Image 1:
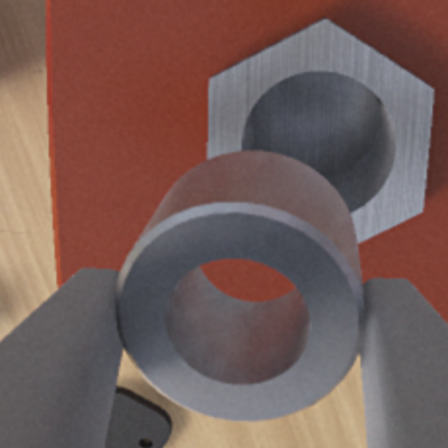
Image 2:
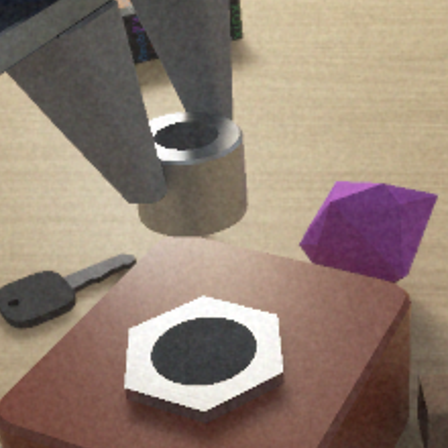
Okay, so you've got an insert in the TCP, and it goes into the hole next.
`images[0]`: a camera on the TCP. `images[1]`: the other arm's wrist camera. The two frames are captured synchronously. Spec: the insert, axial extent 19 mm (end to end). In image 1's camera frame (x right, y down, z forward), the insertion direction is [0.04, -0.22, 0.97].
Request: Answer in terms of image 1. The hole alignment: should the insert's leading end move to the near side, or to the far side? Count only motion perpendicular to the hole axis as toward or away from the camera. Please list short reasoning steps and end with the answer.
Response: Image 1: leading end at x=253, y=249, hole at x=319, y=147
Image 2: leading end at x=193, y=208, hole at x=204, y=349
Let g be the gap along the axis, d the offset away from image 1's camera, and s the offset to the right in image 1
s ≈ -8.9 mm
In image 1 it looks 11.4 mm out along the axis: 0.26 g + 0.95 d + 0.14 s = 11.4
In image 2 it looks 32.5 mm out along the axis: 0.77 g + 0.35 d - 0.54 s = 32.5
Solving: g = 34.2 mm, d = 4.0 mm
Answer: Near side
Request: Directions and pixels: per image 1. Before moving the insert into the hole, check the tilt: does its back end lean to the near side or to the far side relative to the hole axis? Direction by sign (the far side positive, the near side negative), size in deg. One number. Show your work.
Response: Leading end at x=253, y=249
10 mm back along its center line: x=245, y=285
If it were straight, that would be at x=248, y=286
The difference has a component of 0.1 px to the near side
At about 8.2 px/mm, that's 0.1 / 8.2 = 0.0 mm
Its back end leans asin(0.0 / 10) = 0° that way
Answer: 0
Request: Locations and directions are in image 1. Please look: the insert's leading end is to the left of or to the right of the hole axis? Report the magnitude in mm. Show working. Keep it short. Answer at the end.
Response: Leading end at x=253, y=249, hole at x=319, y=147
Gap along the axis ≈ 34.6 mm
Pushed straight in, it lands at x=265, y=167
Its miss has a component of 53.7 px left
Scale that way ≈ 6.03 px/mm
Offset = 53.7 / 6.03 = 8.9 mm
Answer: 8.9 mm left
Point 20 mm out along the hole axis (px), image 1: x=323, y=185
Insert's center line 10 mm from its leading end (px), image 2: x=189, y=170
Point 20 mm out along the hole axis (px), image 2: x=195, y=283
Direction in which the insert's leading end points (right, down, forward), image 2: [0.01, 0.85, 0.53]
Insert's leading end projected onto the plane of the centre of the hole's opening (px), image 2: x=208, y=324
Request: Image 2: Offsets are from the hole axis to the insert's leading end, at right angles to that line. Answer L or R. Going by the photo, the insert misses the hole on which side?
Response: R
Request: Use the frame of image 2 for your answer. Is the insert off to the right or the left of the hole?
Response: It's off to the right.
